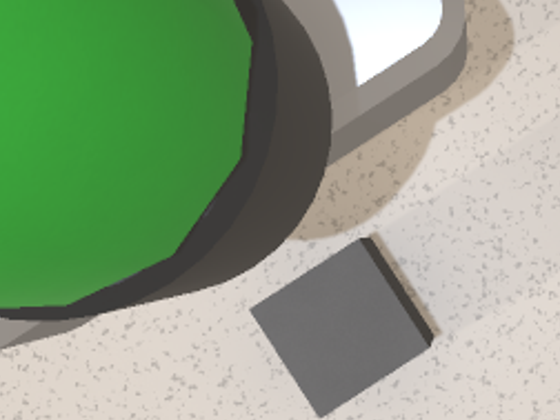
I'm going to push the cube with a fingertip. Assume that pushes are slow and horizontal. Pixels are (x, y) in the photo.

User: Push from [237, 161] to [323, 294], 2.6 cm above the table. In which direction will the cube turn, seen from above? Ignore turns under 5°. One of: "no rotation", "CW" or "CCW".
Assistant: no rotation

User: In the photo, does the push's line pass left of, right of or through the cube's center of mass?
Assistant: Through it

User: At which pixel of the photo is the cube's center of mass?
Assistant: [346, 323]

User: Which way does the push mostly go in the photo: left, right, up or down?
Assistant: down
